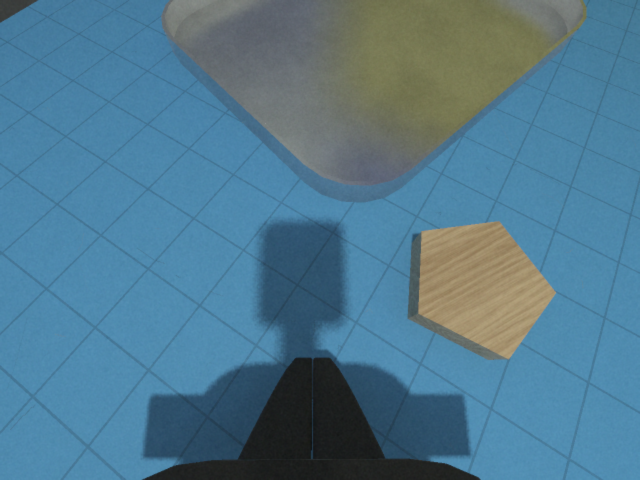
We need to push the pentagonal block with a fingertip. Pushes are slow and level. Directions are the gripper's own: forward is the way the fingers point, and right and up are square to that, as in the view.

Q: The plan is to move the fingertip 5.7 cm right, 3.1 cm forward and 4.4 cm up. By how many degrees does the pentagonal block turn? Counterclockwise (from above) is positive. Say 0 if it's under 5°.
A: -18

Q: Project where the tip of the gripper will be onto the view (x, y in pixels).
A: (429, 251)

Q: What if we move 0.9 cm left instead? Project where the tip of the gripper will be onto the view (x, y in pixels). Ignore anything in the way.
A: (292, 369)

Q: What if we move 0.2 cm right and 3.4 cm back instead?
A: (317, 440)

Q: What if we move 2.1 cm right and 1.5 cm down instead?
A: (361, 398)
